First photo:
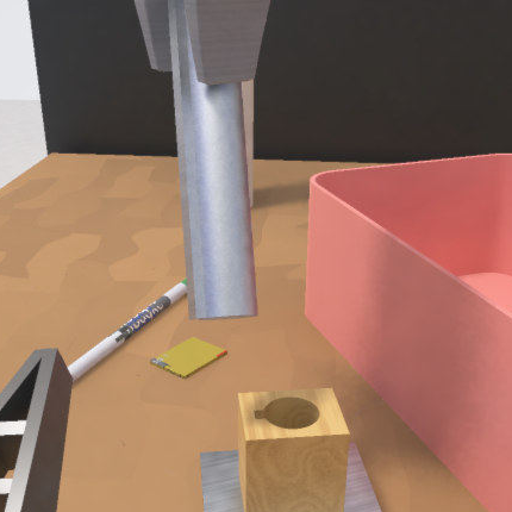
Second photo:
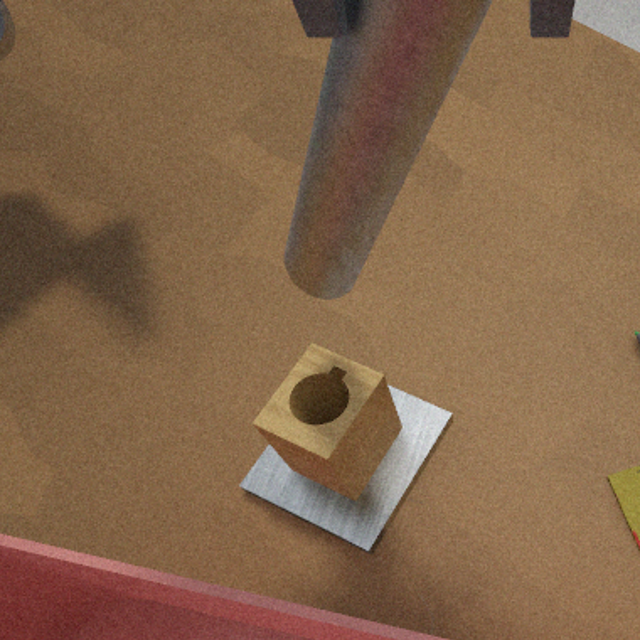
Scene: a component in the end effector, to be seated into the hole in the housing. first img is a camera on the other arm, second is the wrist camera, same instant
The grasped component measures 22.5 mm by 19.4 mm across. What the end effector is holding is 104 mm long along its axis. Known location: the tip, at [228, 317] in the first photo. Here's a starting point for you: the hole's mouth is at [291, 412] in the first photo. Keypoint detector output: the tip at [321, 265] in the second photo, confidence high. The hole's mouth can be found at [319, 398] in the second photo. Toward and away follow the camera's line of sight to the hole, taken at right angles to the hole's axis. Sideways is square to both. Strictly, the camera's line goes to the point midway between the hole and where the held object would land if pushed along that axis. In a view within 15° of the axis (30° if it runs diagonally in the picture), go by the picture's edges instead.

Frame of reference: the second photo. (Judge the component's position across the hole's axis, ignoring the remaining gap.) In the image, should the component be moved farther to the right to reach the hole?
No
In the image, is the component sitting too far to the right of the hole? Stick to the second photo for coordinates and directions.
Yes
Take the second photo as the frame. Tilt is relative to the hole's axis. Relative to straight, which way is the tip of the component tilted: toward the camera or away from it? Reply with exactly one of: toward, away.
away
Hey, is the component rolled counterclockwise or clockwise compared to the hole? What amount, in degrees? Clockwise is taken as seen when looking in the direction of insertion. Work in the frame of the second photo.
counterclockwise, 27°
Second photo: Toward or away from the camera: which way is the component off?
Away from the camera
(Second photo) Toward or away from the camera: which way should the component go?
Toward the camera
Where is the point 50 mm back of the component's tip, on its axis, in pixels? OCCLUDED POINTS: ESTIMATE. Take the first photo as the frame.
[217, 164]
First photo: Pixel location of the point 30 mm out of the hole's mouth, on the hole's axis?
[293, 336]
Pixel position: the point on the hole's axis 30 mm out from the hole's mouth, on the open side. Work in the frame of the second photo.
[285, 340]
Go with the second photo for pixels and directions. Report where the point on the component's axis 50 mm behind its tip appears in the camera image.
[364, 141]
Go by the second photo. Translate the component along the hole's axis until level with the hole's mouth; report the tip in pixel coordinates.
[355, 349]
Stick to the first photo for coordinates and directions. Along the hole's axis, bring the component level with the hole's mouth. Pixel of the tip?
[229, 415]
